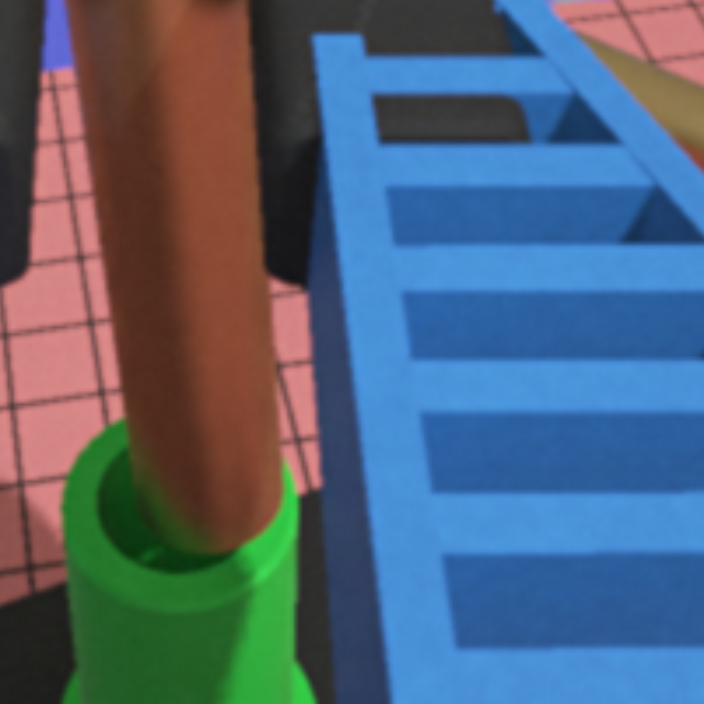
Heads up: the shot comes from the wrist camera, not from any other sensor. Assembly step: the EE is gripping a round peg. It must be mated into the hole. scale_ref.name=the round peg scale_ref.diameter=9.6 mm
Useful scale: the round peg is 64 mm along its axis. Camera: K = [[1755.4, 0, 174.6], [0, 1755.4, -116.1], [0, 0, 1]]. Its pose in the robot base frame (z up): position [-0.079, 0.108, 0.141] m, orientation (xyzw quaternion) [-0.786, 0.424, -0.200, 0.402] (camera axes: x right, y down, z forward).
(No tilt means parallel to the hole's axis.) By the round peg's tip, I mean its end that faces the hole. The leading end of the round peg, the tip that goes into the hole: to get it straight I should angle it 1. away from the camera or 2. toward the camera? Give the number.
1
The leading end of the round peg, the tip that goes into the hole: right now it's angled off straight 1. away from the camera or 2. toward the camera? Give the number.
2
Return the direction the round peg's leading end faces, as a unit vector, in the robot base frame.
[0.00, -0.06, -1.00]
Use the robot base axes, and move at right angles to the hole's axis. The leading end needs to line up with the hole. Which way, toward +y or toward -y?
+y
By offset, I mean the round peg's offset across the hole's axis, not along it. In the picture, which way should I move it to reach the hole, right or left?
left
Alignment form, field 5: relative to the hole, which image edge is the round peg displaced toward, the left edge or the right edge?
Right edge
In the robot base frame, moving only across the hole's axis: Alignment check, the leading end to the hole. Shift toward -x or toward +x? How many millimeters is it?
0.9 mm -x
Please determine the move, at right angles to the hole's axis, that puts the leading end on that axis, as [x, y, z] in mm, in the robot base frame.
[-0.9, 1.8, 0.0]
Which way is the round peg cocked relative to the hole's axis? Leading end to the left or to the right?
right
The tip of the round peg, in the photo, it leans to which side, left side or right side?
right
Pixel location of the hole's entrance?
(178, 498)
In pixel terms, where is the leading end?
(210, 487)
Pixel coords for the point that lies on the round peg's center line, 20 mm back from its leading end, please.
(186, 270)
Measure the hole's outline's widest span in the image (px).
165
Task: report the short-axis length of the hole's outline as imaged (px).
144
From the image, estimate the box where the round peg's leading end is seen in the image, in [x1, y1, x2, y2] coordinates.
[135, 426, 284, 553]
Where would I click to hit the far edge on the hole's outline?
(177, 429)
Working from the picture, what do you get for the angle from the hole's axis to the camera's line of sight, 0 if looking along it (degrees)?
34
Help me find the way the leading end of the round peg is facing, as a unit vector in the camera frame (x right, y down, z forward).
[0.08, 0.82, 0.57]
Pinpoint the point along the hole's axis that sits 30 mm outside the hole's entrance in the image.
(165, 172)
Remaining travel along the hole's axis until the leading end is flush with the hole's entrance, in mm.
1.6 mm
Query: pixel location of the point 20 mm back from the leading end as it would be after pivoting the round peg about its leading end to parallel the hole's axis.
(205, 278)
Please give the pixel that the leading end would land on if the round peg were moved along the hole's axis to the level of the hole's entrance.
(210, 501)
